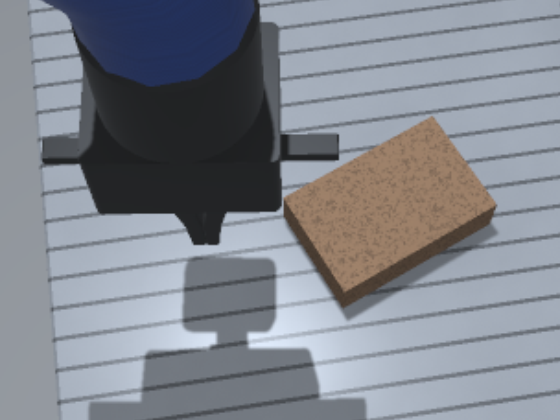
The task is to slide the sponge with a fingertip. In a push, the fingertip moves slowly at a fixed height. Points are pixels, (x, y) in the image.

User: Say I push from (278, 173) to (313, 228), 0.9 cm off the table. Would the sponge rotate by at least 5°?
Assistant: Yes
